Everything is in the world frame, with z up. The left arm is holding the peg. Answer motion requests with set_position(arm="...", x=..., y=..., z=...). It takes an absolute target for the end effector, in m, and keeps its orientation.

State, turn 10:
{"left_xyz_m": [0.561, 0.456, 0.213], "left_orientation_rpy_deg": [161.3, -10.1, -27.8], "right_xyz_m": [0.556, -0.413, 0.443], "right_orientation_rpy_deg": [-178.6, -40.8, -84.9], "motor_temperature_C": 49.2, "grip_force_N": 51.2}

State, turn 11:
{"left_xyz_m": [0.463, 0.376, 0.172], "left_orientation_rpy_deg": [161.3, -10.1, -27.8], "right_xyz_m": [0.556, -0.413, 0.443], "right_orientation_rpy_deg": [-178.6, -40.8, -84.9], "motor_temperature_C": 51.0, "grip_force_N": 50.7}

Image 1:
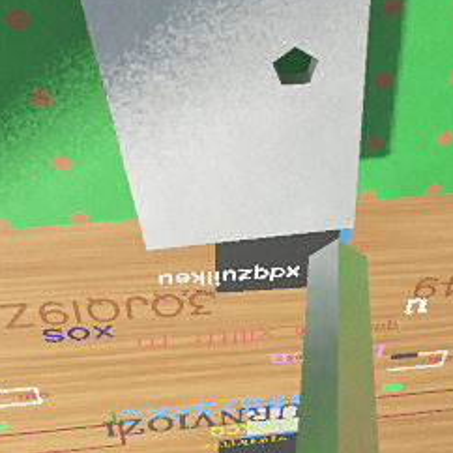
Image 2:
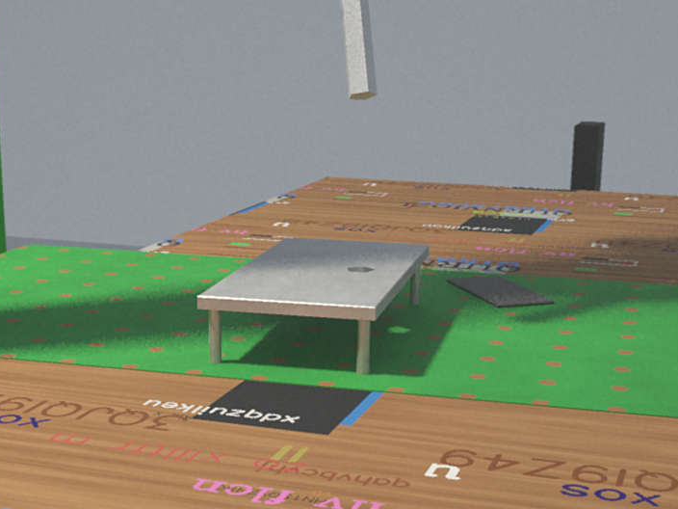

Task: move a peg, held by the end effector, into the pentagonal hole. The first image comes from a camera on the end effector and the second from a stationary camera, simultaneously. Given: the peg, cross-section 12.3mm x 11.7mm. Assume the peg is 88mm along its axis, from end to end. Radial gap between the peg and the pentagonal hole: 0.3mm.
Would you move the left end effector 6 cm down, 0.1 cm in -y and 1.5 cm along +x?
set_position(arm="left", x=0.478, y=0.375, z=0.112)

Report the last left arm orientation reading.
[161.3, -10.1, -27.8]

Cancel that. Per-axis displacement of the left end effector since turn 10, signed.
[-0.098, -0.080, -0.041]
